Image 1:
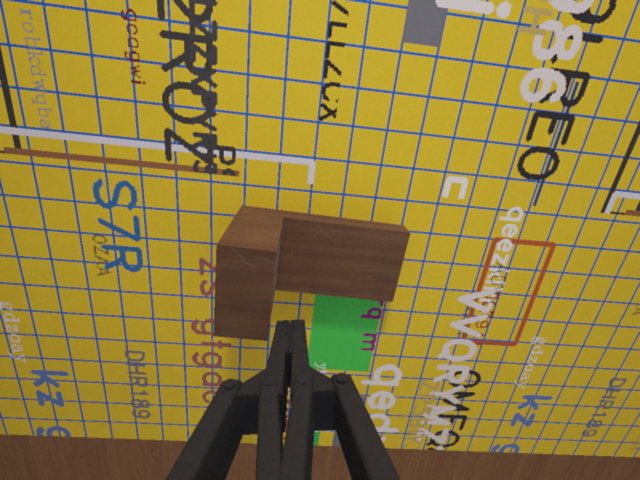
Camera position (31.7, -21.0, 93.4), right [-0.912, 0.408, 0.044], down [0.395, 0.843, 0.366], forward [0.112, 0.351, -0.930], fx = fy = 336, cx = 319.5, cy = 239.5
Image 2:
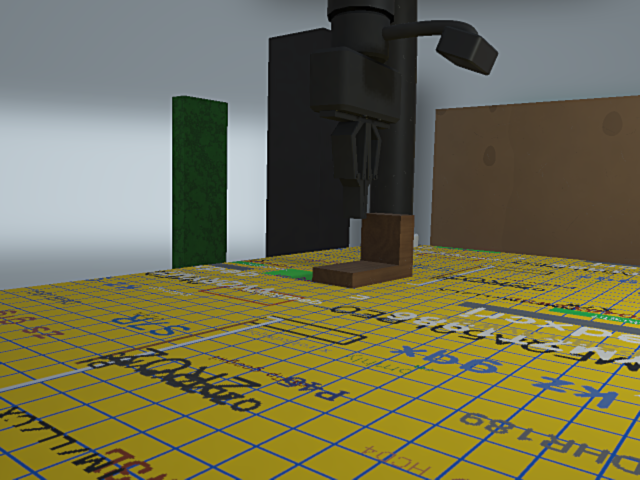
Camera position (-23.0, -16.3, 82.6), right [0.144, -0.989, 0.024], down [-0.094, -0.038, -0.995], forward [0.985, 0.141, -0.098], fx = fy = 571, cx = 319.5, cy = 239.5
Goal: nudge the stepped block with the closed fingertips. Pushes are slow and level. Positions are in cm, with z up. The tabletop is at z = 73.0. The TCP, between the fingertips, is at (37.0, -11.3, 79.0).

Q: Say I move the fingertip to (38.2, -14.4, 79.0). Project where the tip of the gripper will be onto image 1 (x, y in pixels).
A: (241, 299)

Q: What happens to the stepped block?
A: It slides, and turns clockwise by about 25° (seen from above).

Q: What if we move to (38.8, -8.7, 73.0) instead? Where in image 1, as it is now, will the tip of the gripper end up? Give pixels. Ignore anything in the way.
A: (287, 319)

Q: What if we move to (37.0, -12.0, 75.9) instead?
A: (288, 294)
